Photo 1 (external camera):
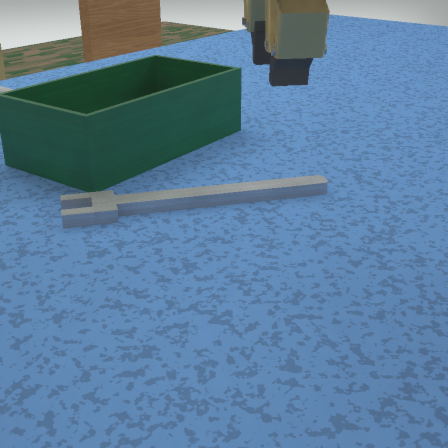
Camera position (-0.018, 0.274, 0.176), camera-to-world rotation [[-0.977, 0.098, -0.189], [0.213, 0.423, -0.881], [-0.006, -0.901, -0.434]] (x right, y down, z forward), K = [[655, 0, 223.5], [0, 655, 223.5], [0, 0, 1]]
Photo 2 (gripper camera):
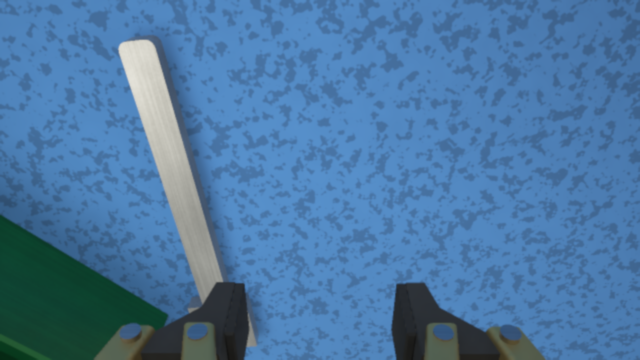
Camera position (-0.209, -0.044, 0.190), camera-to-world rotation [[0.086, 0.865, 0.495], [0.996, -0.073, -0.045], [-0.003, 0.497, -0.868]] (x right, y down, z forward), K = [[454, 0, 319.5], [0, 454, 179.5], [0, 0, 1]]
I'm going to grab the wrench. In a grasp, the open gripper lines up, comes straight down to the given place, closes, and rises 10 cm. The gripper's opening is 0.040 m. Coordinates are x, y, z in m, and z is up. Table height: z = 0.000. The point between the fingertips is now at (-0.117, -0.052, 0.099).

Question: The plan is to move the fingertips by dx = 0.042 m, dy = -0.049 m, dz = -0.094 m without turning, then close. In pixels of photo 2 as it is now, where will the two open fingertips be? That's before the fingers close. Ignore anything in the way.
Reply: (191, 235) and (270, 235)

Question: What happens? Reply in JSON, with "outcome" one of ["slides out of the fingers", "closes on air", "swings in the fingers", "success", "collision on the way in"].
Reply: {"outcome": "collision on the way in"}

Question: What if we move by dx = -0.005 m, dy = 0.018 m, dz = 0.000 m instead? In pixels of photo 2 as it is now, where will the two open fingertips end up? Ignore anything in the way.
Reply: (311, 287) and (461, 287)

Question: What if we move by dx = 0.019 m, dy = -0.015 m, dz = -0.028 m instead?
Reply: (225, 288) and (339, 288)

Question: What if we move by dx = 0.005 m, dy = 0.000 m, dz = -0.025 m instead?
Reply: (260, 261) and (383, 262)

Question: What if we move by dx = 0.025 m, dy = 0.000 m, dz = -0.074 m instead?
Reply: (280, 223) and (370, 223)

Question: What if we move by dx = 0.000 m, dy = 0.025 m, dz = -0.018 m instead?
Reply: (335, 258) and (466, 259)

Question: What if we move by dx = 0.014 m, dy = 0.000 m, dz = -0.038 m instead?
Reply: (268, 257) and (379, 258)

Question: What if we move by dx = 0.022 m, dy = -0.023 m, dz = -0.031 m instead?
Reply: (205, 290) and (316, 290)
